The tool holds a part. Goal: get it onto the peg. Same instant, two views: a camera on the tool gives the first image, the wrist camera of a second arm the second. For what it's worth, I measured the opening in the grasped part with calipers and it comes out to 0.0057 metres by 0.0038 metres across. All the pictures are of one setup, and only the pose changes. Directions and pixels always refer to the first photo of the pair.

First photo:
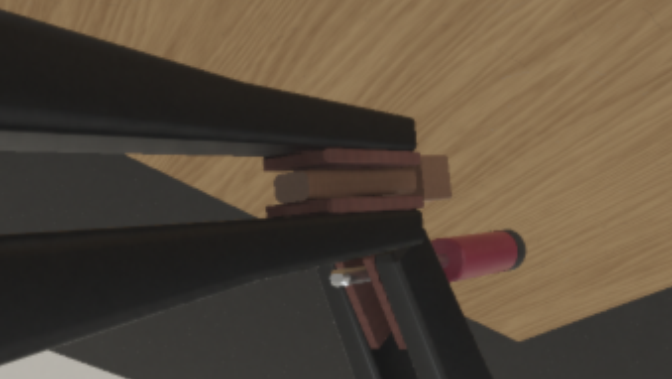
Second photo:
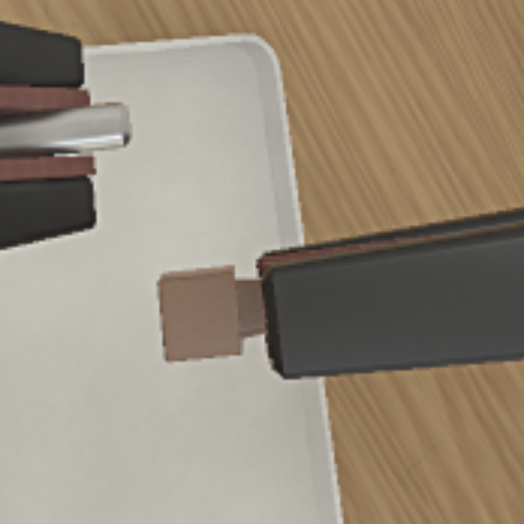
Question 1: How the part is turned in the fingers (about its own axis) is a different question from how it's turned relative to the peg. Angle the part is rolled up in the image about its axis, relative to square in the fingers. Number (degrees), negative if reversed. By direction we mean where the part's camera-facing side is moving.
1
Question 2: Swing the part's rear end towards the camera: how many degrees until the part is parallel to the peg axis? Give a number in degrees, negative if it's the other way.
-1
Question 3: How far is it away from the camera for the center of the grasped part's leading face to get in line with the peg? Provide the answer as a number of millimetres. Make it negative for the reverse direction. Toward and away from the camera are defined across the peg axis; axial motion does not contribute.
25.1
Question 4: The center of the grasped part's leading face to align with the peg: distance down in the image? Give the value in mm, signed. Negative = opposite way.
18.1

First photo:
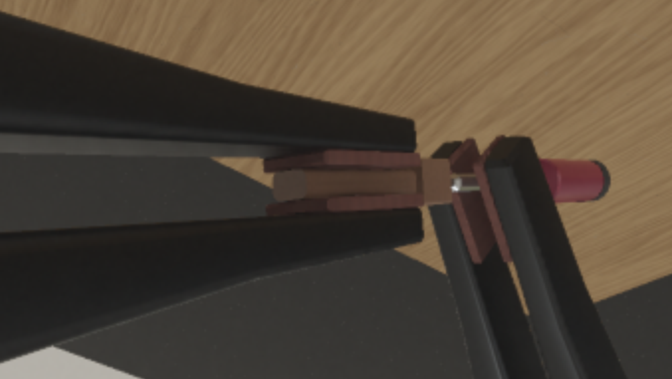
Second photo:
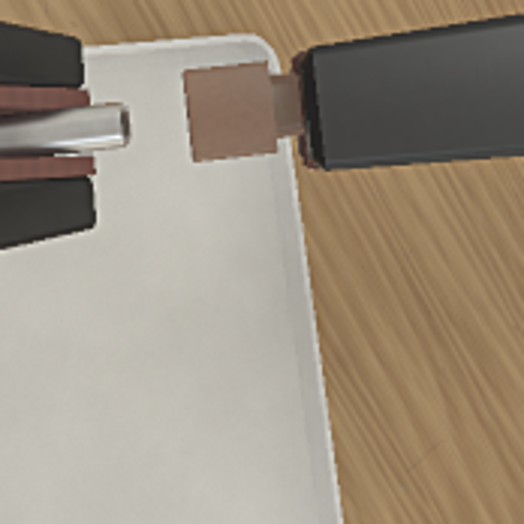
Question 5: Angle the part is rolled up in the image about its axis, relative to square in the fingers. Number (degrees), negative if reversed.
0
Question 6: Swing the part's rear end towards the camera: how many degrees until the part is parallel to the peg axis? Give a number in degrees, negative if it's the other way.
0
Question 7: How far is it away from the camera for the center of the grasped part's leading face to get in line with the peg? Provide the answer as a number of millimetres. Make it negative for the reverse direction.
0.0
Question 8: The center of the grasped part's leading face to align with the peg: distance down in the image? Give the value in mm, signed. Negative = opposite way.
0.0

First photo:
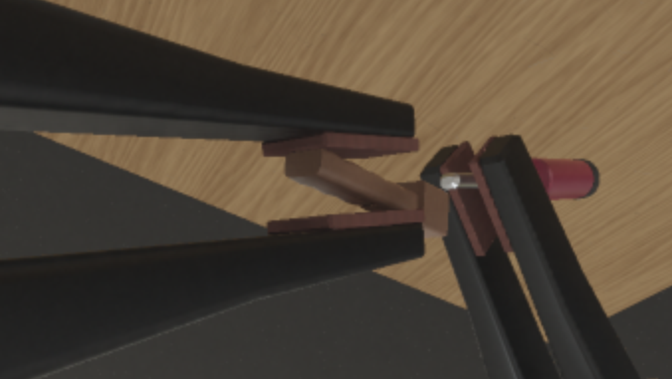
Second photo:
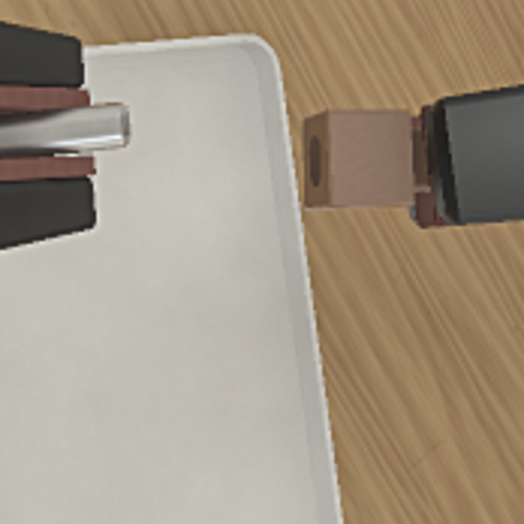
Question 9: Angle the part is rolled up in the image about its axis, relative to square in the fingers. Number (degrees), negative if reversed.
-1
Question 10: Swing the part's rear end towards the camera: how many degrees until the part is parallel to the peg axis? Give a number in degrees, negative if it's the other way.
-5
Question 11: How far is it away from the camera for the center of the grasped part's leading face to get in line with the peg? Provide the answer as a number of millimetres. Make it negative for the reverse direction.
7.6
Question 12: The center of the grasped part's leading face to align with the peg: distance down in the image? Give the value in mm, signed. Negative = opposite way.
-7.2

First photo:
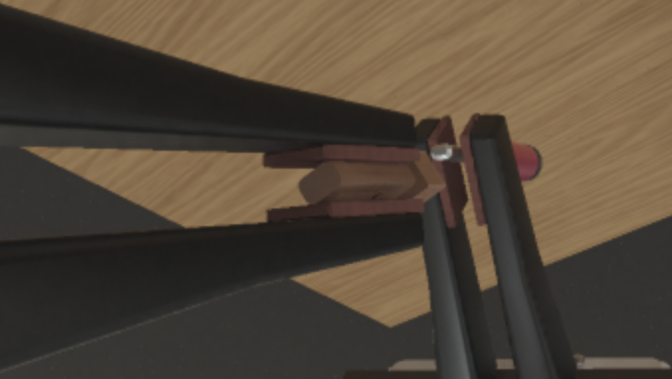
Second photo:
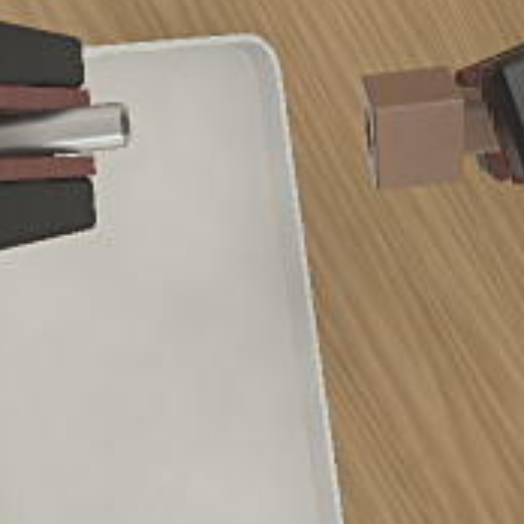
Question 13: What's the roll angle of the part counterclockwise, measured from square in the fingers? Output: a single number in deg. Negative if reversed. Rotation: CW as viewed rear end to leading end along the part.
29
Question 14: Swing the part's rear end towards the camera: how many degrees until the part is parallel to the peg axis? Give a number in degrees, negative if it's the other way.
0
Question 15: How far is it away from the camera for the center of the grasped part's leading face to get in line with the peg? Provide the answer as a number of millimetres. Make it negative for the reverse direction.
5.6
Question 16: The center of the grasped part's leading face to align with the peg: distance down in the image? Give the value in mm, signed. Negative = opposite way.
-7.1

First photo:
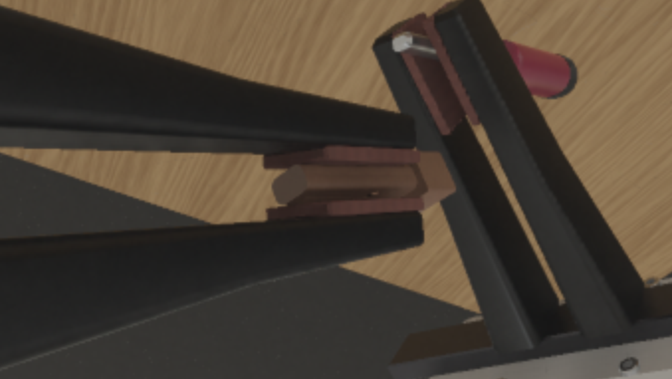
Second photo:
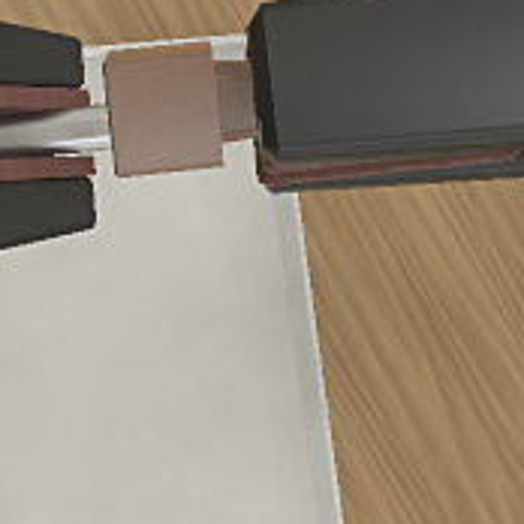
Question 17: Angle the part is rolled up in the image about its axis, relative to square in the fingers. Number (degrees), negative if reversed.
22
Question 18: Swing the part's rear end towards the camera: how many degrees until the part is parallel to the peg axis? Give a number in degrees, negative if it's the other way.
0
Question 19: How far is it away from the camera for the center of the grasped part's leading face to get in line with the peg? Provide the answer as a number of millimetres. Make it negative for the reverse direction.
11.1
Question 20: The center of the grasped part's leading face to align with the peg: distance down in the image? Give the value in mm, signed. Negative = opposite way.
-27.5

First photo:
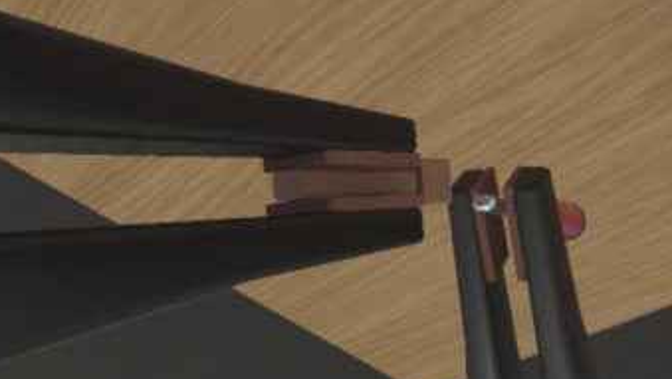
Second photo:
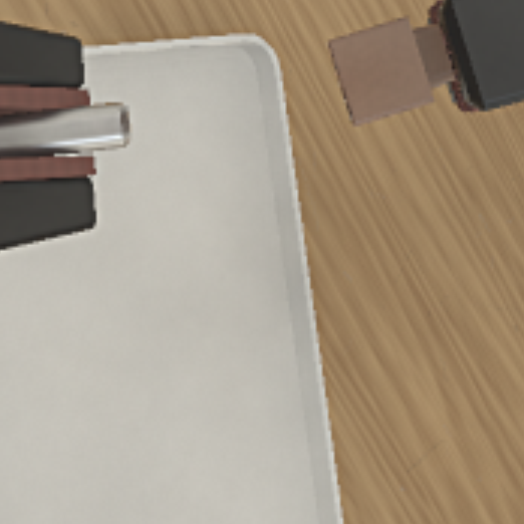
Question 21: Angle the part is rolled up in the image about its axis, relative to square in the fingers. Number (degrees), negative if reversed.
0
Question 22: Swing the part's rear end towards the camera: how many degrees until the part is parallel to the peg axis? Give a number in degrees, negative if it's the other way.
9
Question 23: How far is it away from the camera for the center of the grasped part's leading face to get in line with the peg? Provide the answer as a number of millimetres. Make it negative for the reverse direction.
-2.2
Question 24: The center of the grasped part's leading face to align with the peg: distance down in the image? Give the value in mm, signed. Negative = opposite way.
1.2
